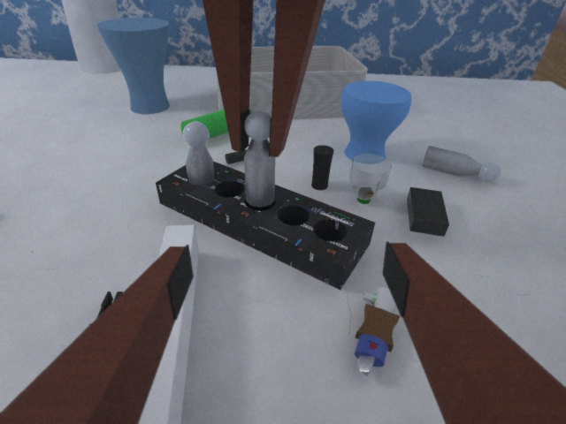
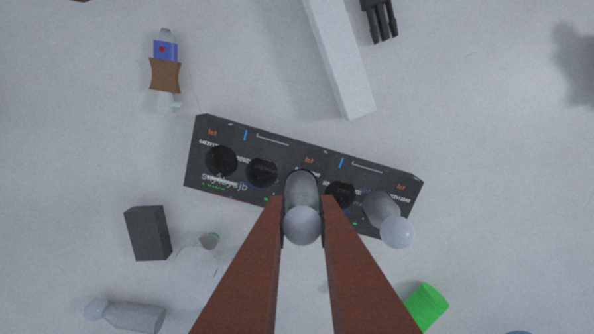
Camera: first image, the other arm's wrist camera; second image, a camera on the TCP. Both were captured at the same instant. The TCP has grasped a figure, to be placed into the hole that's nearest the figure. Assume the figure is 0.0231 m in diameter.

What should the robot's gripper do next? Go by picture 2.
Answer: It's lined up and straight, so push it straight in.
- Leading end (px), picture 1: (260, 198)
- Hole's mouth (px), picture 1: (260, 201)
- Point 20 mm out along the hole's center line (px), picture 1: (259, 180)
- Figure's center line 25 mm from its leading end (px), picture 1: (259, 172)
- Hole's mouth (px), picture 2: (301, 184)
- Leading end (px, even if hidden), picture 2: (300, 184)
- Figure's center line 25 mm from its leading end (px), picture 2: (301, 197)
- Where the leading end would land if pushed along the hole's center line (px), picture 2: (300, 183)
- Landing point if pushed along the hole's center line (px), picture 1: (260, 201)
